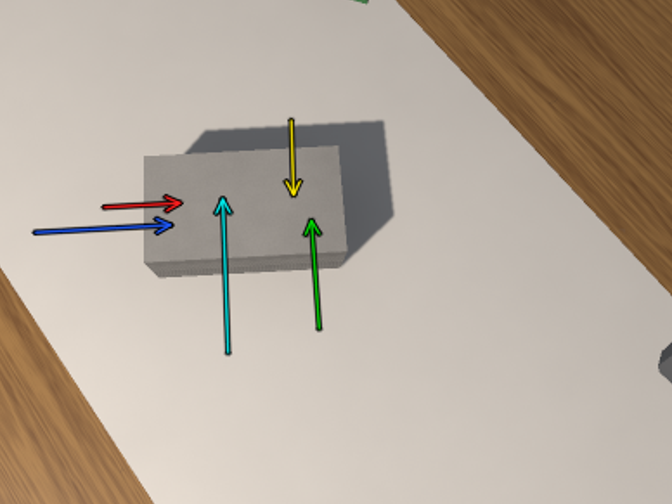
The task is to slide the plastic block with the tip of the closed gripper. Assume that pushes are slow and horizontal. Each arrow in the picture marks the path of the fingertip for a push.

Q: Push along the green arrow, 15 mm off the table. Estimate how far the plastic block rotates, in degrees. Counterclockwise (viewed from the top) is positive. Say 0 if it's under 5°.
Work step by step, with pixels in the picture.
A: The push goes from (319, 328) to (311, 220).
In the picture, it goes mostly up.
The center of mass is at (245, 214).
The push's line passes right of the center of mass.
Pushing up, right of the center of mass, turns it counterclockwise.
Answer: 34
